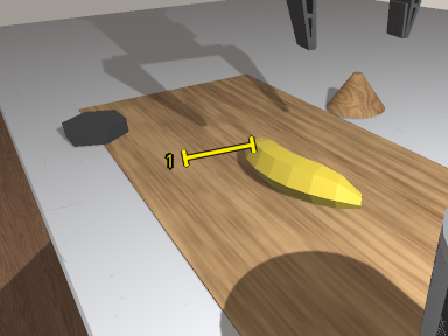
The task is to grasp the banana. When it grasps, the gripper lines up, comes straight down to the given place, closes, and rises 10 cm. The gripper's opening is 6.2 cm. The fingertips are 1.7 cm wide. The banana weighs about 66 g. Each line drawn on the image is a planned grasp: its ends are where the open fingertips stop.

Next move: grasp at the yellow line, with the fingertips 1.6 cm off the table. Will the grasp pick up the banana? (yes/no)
no
